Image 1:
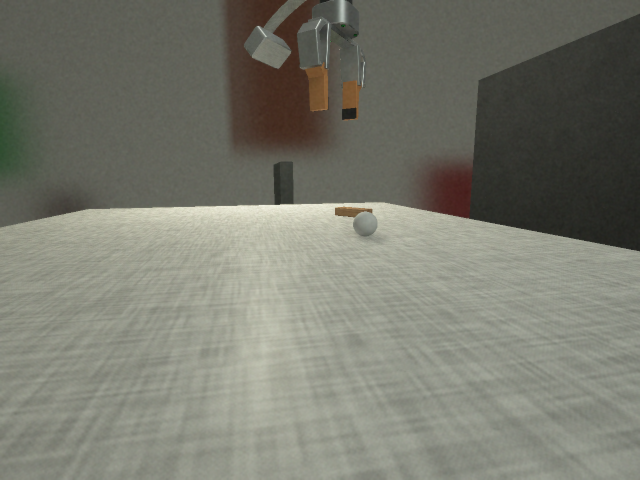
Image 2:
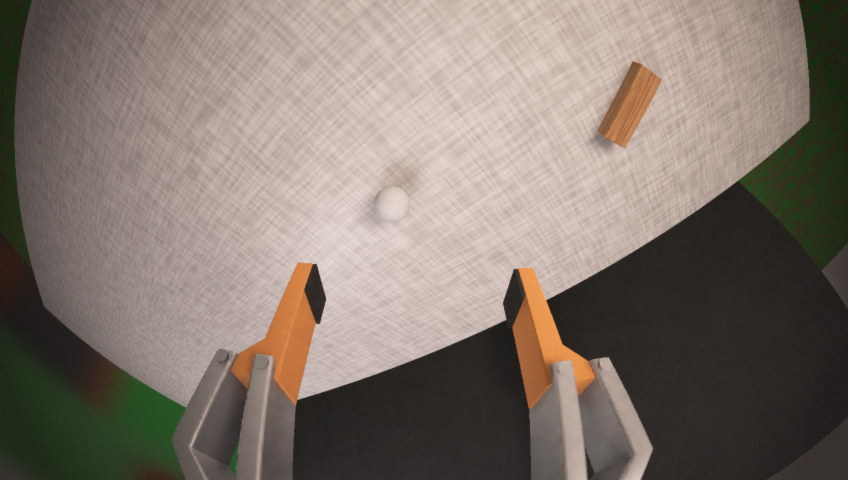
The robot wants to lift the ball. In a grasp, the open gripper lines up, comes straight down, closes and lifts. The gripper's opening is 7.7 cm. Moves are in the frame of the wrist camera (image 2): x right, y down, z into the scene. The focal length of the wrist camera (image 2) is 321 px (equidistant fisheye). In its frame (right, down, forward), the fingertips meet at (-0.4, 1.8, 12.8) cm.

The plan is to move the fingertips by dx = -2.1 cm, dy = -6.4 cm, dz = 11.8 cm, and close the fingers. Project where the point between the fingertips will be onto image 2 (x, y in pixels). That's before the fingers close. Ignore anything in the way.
(391, 180)

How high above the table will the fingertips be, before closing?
2.0 cm

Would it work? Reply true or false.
false

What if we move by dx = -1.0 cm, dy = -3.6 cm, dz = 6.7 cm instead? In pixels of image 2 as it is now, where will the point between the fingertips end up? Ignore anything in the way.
(401, 210)

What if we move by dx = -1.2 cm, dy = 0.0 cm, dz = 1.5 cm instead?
(389, 280)
